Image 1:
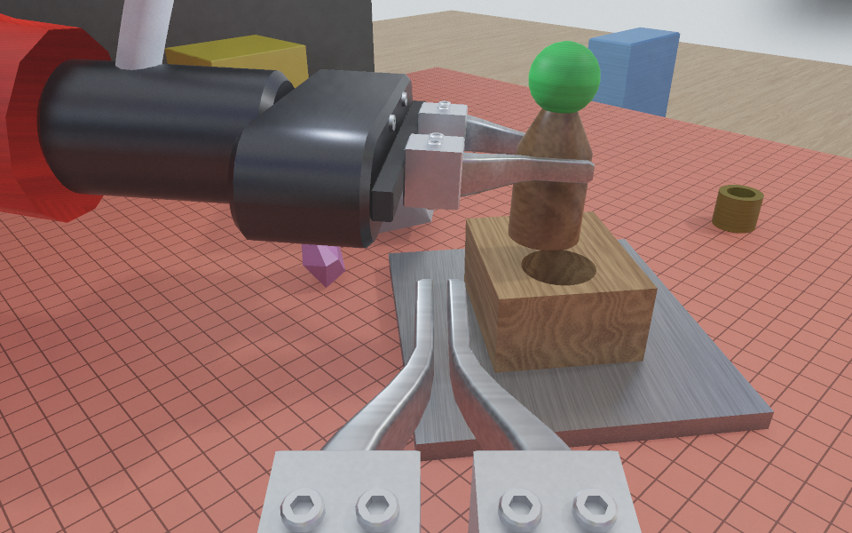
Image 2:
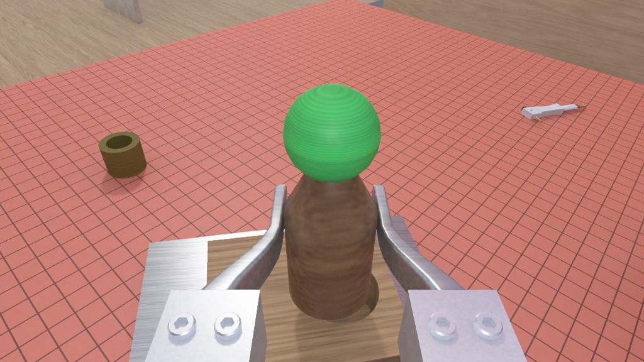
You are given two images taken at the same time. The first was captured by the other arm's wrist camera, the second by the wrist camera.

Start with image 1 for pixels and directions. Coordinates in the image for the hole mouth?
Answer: (558, 266)
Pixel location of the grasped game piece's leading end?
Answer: (542, 236)
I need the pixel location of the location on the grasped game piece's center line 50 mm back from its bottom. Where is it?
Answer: (562, 92)
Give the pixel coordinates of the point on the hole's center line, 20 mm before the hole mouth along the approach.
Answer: (564, 214)
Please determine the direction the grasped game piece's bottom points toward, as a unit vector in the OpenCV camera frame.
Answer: [-0.04, 0.89, 0.45]
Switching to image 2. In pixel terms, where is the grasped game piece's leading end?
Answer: (329, 285)
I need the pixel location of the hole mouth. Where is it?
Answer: (340, 288)
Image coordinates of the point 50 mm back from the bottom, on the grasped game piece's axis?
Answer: (331, 150)
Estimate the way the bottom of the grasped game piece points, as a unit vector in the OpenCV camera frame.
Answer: [0.00, 0.80, 0.60]
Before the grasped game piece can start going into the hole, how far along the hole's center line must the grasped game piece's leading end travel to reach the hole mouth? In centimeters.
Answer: 0.94 cm
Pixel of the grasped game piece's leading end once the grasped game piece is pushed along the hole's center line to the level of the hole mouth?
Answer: (327, 303)
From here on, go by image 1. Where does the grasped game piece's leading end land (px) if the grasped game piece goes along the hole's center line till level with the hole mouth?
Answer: (540, 259)
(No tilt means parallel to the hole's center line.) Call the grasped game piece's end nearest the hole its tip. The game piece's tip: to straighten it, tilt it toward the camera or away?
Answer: Away, by 3°.
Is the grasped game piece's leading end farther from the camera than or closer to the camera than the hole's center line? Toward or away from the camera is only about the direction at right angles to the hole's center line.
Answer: farther
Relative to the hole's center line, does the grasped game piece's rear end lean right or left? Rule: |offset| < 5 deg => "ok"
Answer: ok
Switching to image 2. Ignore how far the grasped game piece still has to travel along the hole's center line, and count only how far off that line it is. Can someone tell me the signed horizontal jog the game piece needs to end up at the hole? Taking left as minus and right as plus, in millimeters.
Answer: +3.8 mm
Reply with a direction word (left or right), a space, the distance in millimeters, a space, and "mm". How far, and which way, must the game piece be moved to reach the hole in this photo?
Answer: right 3.8 mm
